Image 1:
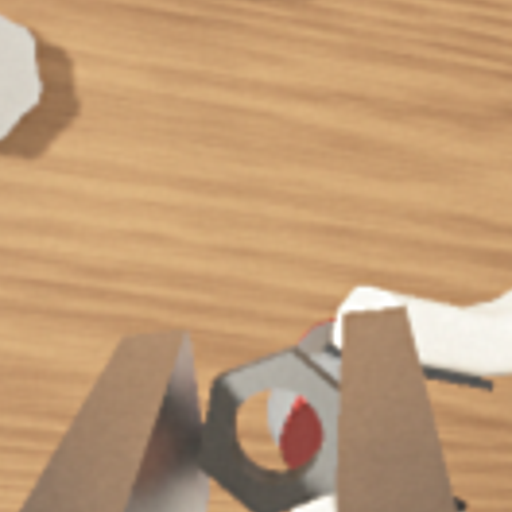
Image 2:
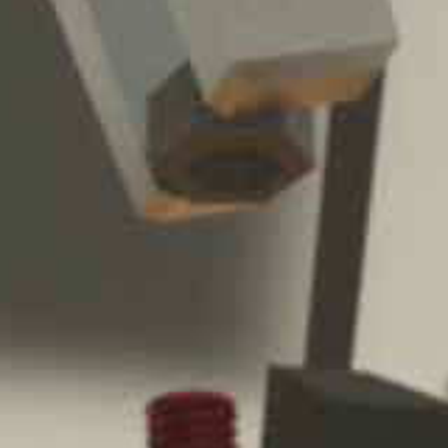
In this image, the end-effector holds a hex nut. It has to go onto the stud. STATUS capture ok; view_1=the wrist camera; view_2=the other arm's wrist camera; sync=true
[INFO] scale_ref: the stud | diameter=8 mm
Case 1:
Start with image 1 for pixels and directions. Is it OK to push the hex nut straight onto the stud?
No. Shift the hex nut 2.1 mm right and 5.3 mm down in the image. Then push it straight on.
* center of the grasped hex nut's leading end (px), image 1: (281, 424)
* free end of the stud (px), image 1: (315, 443)
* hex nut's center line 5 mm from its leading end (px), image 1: (277, 433)
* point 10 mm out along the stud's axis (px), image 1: (310, 460)
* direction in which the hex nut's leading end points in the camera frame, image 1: [0.00, 0.08, 1.00]
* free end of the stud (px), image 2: (190, 404)
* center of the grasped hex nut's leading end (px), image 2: (233, 171)
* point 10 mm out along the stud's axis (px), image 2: (185, 288)
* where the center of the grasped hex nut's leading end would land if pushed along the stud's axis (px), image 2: (245, 413)
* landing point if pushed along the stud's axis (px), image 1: (295, 393)
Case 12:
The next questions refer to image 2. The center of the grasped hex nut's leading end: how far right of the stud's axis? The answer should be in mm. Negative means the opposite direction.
4.6
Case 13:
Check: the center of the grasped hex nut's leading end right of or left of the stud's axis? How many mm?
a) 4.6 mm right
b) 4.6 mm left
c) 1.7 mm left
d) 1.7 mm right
a
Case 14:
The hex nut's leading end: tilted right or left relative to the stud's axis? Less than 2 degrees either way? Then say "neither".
neither
